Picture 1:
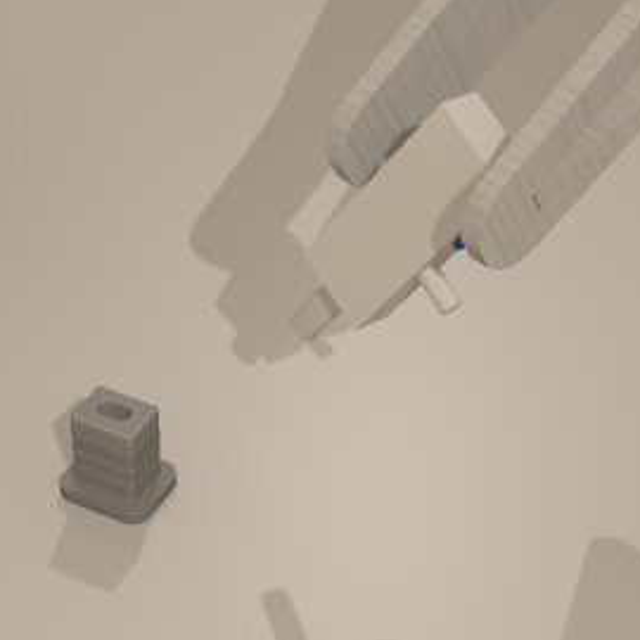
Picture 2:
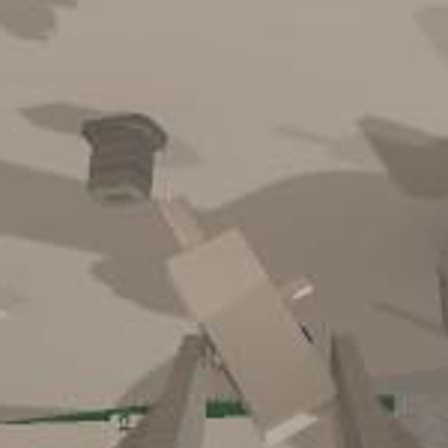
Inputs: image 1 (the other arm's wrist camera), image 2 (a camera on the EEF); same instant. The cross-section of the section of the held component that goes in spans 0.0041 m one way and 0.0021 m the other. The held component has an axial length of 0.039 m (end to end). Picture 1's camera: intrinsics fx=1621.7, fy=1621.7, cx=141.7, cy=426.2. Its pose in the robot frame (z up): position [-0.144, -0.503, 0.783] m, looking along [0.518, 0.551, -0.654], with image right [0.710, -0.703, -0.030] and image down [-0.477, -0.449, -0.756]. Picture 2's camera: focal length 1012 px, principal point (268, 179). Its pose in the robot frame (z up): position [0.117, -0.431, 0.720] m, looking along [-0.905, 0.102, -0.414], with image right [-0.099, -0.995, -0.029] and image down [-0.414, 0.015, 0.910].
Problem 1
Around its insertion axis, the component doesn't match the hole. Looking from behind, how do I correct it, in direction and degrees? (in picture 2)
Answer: Counter-clockwise by 20°
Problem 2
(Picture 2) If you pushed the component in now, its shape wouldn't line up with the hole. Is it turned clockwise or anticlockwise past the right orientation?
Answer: It's turned clockwise past it.
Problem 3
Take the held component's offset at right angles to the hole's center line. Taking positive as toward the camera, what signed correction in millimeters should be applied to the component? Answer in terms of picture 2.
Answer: -22.1 mm
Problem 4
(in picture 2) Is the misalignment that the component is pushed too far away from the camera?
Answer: No
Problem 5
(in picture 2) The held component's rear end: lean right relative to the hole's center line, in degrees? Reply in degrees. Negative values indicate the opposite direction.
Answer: 29
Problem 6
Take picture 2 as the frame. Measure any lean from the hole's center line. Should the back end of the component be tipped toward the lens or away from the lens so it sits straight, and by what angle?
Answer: Away from the lens, 16°
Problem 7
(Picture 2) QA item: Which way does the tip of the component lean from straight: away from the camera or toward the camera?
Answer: The tip leans 16° away from the camera.
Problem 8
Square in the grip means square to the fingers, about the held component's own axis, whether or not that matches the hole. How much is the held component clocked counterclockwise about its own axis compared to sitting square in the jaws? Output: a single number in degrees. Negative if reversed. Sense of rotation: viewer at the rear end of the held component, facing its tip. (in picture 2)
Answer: 3
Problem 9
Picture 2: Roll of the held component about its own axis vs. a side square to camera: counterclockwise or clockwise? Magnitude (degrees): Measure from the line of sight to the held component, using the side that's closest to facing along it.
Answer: Unclear from this view: somewhere between 37° clockwise and 14° counterclockwise. A closer look or another angle would help.
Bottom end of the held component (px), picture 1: (301, 328)
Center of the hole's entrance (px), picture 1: (114, 409)
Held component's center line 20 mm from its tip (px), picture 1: (389, 240)
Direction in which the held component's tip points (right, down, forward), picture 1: [-0.42, 0.45, 0.78]
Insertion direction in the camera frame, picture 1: [0.03, 0.76, 0.65]
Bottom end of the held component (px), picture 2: (171, 202)
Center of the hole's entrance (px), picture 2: (118, 199)
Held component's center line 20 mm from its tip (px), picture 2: (234, 305)
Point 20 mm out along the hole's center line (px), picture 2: (107, 310)
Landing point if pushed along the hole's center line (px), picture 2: (175, 148)
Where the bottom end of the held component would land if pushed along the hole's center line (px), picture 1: (299, 385)
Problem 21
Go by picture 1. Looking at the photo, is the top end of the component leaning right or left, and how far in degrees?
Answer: Right, 27°
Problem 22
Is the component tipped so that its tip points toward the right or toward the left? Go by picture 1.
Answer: Its tip points toward the left.
